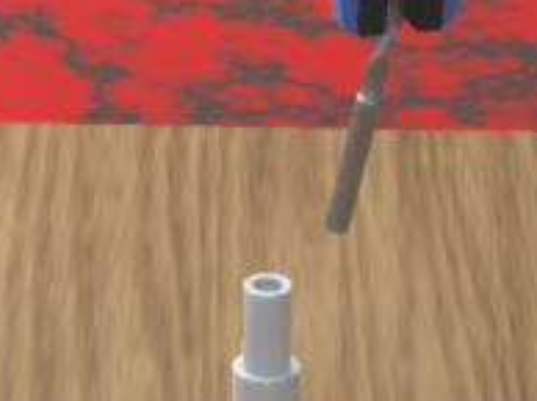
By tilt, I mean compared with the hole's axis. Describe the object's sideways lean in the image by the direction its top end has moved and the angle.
Right, 10.4°
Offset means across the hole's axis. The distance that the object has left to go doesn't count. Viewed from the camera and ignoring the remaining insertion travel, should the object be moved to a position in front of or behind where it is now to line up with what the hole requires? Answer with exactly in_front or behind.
in_front
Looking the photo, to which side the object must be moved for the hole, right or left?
Left
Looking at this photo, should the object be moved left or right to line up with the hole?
It should be moved left.
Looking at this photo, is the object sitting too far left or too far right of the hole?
It's sitting too far right.
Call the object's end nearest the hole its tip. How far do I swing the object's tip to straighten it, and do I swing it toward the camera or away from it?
6.5°, toward the camera
